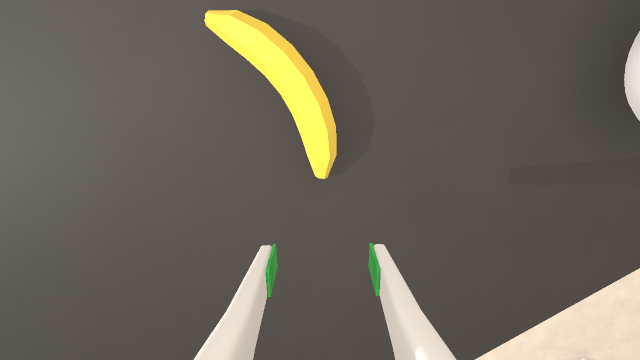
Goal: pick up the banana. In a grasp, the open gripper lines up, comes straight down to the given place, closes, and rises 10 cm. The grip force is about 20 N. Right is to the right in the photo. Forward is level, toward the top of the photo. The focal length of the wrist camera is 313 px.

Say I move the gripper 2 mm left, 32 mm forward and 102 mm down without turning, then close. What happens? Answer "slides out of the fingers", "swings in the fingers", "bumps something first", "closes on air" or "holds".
holds

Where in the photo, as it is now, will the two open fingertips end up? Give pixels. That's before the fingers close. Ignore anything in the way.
(289, 150) and (348, 149)

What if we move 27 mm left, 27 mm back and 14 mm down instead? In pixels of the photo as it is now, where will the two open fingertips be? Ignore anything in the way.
(234, 283) and (315, 283)

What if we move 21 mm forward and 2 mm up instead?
(274, 219) and (371, 218)

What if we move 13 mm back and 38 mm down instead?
(285, 241) and (359, 241)

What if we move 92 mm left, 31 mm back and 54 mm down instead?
(158, 252) and (224, 251)

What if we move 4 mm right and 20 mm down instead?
(287, 236) and (369, 235)

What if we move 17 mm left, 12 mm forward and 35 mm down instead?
(254, 207) and (332, 206)

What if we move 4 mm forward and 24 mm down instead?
(282, 227) and (363, 226)
